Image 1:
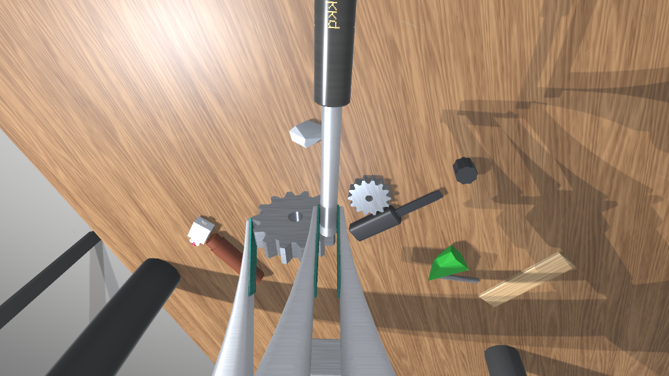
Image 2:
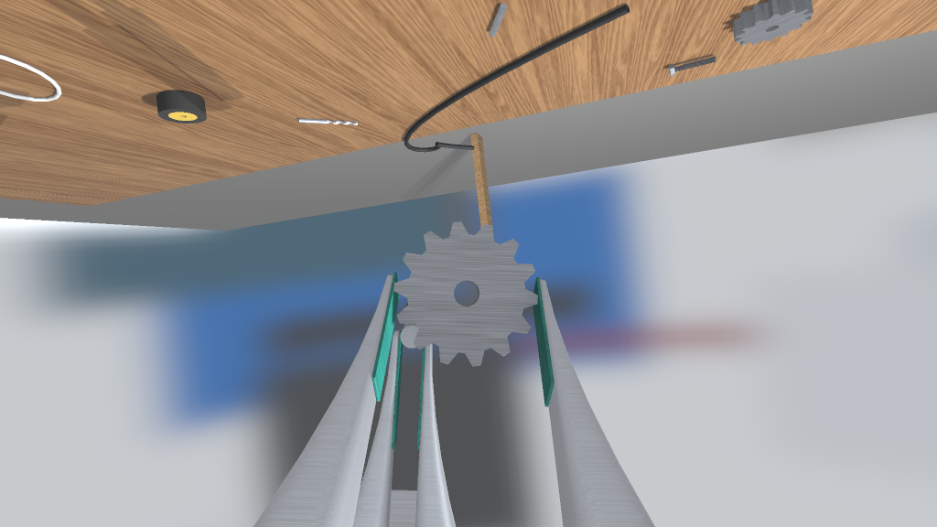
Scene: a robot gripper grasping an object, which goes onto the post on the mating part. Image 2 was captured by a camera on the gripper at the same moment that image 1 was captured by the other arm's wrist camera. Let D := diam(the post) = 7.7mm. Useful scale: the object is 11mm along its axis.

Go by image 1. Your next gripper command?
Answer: Swing the object's back end 2 degrees left and 5 degrees closer to the camera, pivoting on its leading end. Move the object 16.0 mm right and 17.0 mm closer to the camera. Then guide it straight on.
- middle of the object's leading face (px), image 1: (295, 216)
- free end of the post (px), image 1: (327, 231)
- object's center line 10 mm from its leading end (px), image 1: (296, 230)
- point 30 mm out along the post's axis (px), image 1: (326, 276)
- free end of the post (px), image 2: (411, 336)
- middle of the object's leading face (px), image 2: (465, 293)
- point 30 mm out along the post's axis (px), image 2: (405, 358)
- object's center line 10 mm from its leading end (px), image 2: (466, 293)
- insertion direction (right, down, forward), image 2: [-0.07, -0.03, 1.00]
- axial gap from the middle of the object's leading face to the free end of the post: 3.8 mm
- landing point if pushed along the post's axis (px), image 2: (464, 292)
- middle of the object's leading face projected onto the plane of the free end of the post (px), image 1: (295, 210)
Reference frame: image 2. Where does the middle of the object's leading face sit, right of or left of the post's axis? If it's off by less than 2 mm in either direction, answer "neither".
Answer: right
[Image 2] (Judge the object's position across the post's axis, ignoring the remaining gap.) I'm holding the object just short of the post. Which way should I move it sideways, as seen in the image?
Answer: Left.
